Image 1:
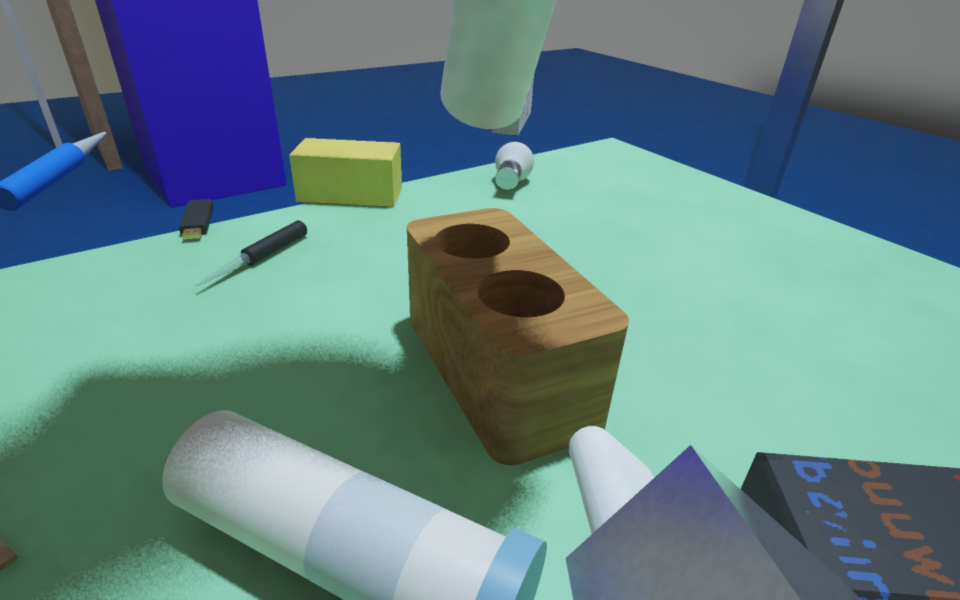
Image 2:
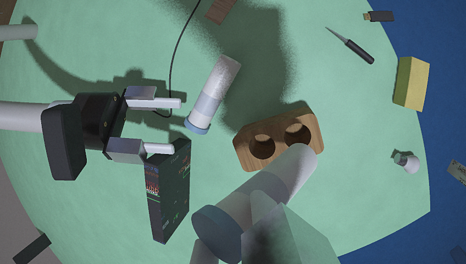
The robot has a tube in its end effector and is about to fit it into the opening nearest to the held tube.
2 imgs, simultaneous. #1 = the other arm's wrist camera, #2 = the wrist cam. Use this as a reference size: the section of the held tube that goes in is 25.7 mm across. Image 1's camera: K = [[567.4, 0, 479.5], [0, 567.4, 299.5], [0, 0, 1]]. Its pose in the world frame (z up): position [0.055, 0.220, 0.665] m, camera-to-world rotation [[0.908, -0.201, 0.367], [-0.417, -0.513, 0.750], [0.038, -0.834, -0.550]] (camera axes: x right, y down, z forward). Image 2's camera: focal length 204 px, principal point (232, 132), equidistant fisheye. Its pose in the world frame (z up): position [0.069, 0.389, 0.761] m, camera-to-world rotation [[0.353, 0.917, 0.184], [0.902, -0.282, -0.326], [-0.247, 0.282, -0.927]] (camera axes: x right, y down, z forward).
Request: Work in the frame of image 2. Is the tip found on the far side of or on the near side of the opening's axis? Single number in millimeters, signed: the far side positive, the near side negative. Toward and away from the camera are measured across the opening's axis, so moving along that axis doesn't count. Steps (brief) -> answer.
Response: Image 2: tip at (302, 158), opening at (297, 136)
Image 1: tip at (481, 100), opening at (472, 240)
Let g be the gap along the axis, d the offset away from image 2's camera, and s the offset to the right in image 2
s ≈ 0.7 mm
In image 2 it looks 16.4 mm out along the axis: 0.31 g + 0.95 d - 0.01 s = 16.4
In image 1 it looks 42.7 mm out along the axis: 0.89 g + 0.15 d + 0.44 s = 42.7
Solving: g = 47.3 mm, d = 1.8 mm
Answer: 1.8

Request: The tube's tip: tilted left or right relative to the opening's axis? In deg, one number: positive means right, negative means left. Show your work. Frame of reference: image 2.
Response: Tip at (302, 158)
50 mm back along its center line: (264, 195)
If it were straight, that would be at (307, 197)
The difference has a component of 43.5 px left
At about 1.84 px/mm, that's 43.5 / 1.84 = 23.6 mm
Its tail end leans asin(23.6 / 50) = 28° that way, so its tip points right
Answer: 28
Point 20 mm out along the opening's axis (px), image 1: (474, 186)
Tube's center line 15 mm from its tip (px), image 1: (491, 59)
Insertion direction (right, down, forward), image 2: [0.25, -0.28, 0.93]
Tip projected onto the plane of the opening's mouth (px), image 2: (298, 138)
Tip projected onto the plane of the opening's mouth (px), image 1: (476, 238)

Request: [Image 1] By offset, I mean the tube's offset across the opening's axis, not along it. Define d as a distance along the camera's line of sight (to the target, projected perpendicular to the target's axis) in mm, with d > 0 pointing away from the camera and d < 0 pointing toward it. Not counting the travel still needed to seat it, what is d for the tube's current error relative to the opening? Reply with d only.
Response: 1.3
